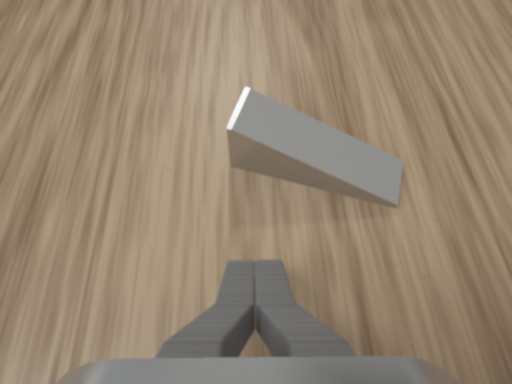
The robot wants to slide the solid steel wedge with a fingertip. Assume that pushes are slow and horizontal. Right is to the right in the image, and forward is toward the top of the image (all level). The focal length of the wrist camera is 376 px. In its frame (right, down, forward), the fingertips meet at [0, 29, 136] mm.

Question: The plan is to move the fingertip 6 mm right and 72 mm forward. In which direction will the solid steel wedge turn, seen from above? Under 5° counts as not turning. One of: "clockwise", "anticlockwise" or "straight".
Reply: clockwise

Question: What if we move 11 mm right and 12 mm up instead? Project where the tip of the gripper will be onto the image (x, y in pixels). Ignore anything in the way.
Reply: [287, 260]
